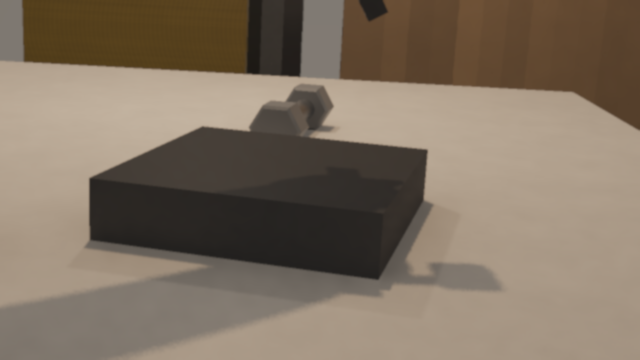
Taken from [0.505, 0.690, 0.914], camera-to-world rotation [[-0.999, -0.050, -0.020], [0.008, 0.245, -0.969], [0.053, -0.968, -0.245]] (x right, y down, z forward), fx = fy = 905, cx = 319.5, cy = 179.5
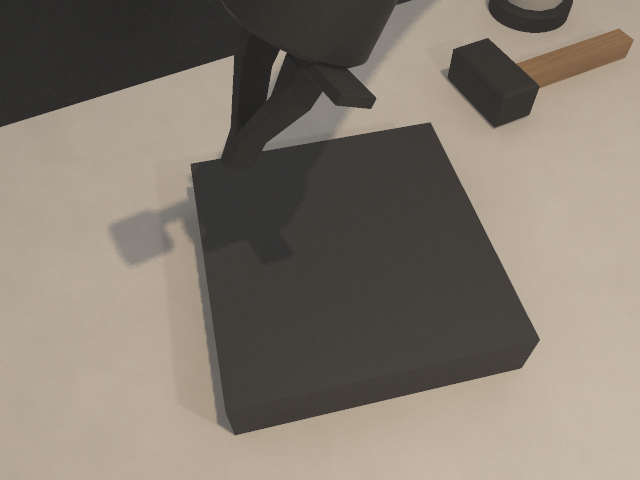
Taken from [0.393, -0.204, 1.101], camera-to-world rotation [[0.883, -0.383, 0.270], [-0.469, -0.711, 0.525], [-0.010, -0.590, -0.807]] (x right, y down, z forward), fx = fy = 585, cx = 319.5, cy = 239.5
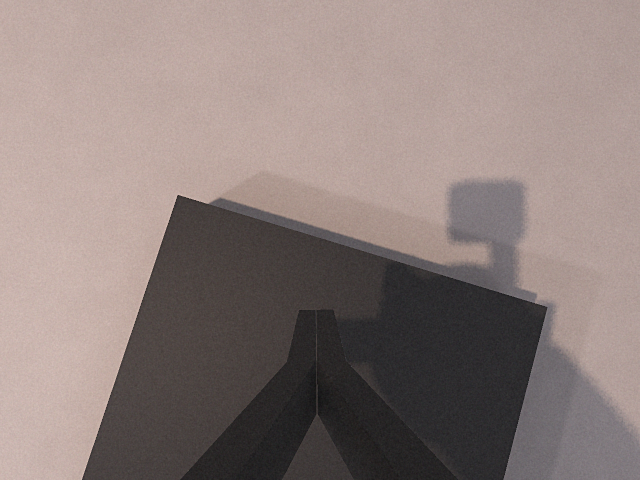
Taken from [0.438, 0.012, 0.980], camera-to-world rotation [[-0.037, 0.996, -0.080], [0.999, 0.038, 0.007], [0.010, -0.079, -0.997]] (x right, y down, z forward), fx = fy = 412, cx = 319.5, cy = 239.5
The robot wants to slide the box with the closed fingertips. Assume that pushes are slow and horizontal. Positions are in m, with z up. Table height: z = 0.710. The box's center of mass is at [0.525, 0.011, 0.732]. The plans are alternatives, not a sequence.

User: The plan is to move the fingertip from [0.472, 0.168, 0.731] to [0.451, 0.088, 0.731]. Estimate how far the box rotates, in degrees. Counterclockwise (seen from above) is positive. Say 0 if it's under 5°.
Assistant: 13

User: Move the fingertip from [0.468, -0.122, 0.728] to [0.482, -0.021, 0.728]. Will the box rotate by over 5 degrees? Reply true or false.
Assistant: true

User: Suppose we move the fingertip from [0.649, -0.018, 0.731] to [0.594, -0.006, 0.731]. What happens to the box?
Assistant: It slides along with almost no turn.

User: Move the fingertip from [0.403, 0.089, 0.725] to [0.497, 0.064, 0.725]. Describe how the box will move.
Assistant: It slides, and turns clockwise by about 15° (seen from above).

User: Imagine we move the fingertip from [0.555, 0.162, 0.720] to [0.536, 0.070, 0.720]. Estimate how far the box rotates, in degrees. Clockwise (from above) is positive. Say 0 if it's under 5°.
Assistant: 0
